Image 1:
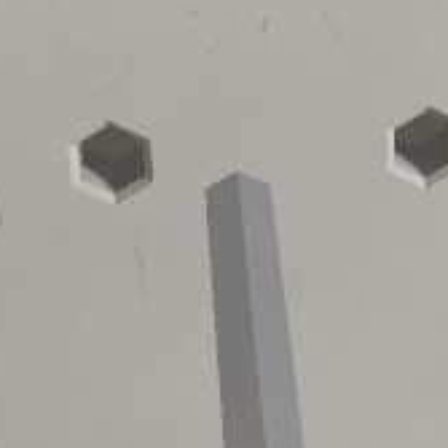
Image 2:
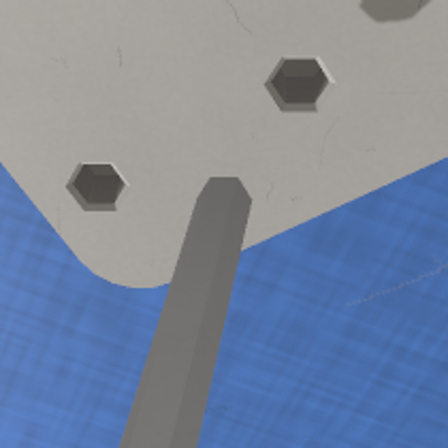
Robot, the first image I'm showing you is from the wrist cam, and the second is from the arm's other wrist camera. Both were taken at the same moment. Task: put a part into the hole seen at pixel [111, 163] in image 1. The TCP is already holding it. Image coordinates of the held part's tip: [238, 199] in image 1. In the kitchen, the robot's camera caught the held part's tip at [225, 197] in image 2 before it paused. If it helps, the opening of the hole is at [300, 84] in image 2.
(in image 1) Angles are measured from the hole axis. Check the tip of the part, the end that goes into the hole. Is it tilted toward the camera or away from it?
Toward the camera
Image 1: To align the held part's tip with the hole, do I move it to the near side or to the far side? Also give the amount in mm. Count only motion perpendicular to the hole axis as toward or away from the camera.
3 mm to the far side
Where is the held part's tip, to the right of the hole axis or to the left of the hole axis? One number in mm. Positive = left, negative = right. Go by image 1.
-12
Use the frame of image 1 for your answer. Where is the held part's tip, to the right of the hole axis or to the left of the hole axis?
right
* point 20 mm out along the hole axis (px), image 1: [108, 264]
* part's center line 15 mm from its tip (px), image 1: [248, 303]
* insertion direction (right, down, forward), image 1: [-0.12, -0.57, 0.81]
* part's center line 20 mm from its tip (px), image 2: [202, 279]
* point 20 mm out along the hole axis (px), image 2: [300, 168]
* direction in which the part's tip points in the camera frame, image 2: [0.19, -0.47, 0.86]
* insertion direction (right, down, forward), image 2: [0.11, -0.58, 0.81]
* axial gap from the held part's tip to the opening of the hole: 14 mm
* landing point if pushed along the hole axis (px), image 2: [230, 139]
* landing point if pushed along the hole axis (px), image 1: [230, 134]
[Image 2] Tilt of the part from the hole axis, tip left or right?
right
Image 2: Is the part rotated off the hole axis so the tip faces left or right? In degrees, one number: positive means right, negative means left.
+4
